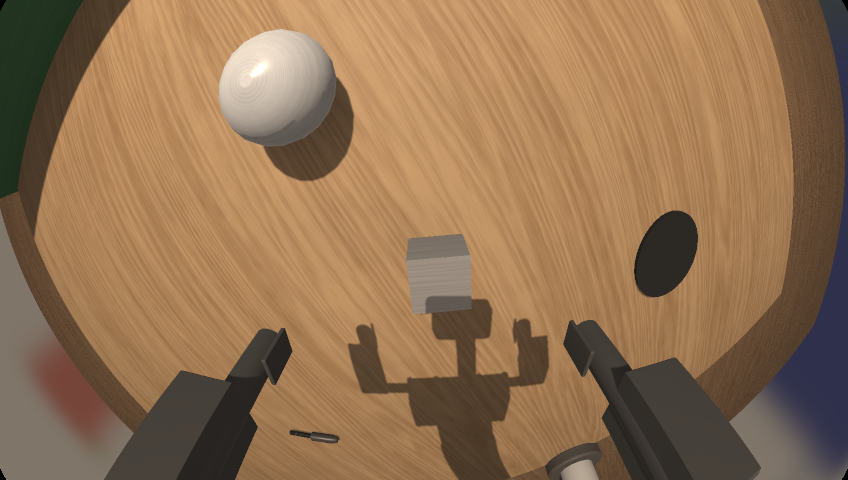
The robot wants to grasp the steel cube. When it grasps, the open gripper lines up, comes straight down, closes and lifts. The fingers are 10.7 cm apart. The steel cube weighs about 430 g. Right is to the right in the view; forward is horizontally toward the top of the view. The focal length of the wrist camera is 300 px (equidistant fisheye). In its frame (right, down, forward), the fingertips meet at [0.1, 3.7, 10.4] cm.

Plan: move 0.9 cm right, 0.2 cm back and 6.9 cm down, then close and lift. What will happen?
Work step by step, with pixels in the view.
Open fingertips: [347, 267] and [531, 262]
Their height above the table: 4.5 cm
Way in: clear.
Between the pads: nothing. They close 0.7 cm short of it.
Answer: The fingers miss it, and close on air.

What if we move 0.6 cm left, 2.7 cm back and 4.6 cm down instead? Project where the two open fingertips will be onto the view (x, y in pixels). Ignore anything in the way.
[319, 325] and [512, 321]

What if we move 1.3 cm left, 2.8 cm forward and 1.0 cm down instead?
[256, 261] and [540, 255]

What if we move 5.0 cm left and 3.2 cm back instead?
[220, 378] and [436, 397]

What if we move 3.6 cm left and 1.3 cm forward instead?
[208, 305] and [479, 310]

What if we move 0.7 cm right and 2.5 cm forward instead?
[290, 285] and [595, 275]

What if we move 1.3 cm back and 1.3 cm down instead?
[306, 343] and [547, 337]

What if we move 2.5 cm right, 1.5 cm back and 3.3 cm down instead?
[367, 324] and [576, 312]

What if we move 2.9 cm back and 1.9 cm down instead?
[316, 361] and [537, 355]
